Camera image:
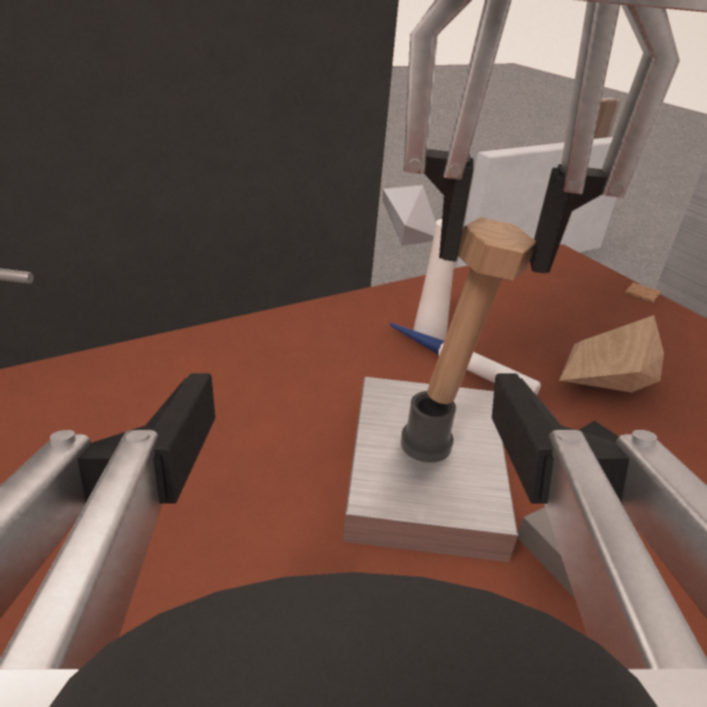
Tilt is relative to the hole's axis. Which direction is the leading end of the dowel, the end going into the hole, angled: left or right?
left
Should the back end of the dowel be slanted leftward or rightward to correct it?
It should be slanted leftward.
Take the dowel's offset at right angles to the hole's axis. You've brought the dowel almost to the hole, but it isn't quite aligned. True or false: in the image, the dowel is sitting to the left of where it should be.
False
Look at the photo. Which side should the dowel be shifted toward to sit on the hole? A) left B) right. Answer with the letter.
A
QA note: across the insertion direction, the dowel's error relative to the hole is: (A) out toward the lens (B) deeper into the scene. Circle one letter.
B
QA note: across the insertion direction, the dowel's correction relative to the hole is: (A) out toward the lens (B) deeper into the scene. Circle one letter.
A
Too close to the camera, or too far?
Too far.
